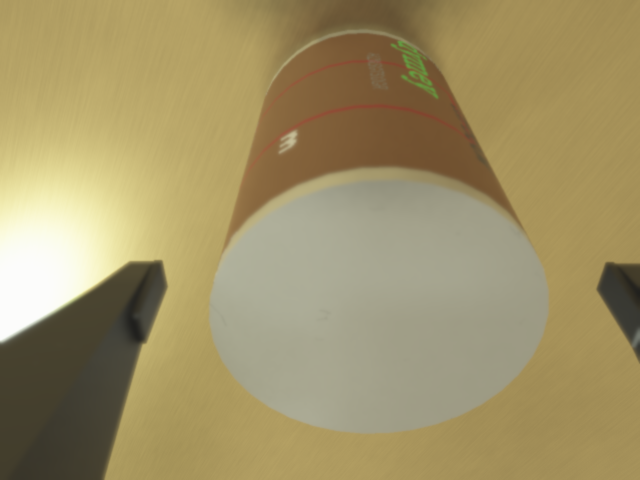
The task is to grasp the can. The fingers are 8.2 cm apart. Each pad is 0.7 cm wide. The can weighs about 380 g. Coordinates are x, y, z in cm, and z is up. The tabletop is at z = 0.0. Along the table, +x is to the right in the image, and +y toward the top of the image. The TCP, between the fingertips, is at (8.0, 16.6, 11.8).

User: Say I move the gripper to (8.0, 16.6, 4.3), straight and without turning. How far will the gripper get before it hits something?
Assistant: About 6.7 cm

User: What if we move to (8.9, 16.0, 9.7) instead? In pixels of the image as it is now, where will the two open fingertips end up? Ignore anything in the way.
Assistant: (231, 239) and (596, 241)
